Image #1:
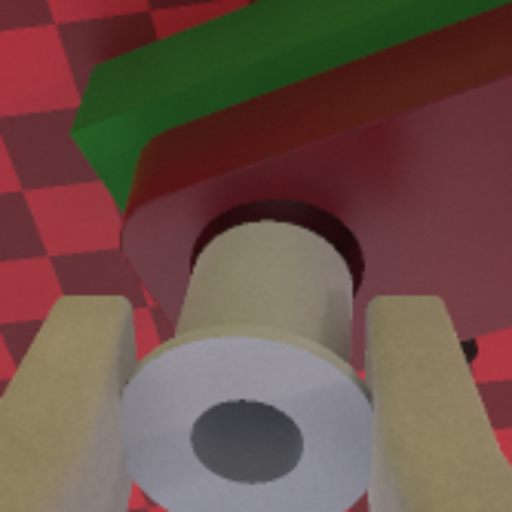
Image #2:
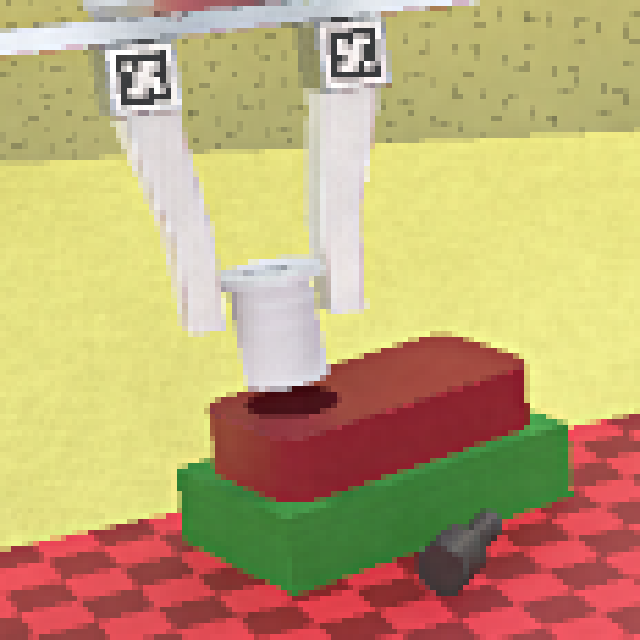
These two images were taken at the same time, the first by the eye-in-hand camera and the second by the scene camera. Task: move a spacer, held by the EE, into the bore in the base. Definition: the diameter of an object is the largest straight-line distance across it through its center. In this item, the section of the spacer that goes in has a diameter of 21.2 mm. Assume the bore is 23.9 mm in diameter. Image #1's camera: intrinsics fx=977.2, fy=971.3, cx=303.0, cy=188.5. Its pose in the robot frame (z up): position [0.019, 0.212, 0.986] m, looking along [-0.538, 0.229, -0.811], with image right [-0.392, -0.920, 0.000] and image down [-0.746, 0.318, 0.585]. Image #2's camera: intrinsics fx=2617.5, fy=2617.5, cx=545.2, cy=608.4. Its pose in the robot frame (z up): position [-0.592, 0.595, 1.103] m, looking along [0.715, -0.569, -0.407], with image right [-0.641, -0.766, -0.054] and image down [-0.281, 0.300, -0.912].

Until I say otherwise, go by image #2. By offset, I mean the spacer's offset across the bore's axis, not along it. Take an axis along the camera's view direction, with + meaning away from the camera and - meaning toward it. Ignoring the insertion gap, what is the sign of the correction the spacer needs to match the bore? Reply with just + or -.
-
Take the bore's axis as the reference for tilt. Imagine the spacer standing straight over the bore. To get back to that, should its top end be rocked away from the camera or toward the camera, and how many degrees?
Toward the camera, 5 degrees.
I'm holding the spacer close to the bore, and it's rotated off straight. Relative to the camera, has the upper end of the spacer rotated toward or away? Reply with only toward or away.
away
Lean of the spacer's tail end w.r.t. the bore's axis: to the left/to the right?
Left
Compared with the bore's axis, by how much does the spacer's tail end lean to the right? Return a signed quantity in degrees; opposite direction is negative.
-5
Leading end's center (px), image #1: (272, 289)
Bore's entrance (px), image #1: (277, 268)
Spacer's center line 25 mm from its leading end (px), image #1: (250, 422)
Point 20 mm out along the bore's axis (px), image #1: (273, 376)
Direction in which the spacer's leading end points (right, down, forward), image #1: [0.07, -0.49, 0.87]
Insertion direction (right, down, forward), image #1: [0.00, -0.58, 0.81]
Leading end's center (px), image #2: (287, 378)
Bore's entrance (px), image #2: (292, 401)
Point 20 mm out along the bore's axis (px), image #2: (285, 326)
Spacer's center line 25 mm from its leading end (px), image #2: (269, 282)
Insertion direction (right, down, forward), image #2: [0.05, 0.91, 0.41]
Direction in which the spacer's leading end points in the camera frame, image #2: [0.15, 0.93, 0.32]
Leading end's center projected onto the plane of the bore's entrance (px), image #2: (289, 400)
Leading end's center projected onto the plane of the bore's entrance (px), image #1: (273, 260)
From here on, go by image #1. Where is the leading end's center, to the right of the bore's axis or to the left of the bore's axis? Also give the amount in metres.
Left, 0.0006 m
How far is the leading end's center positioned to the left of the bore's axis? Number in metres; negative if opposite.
+0.0006
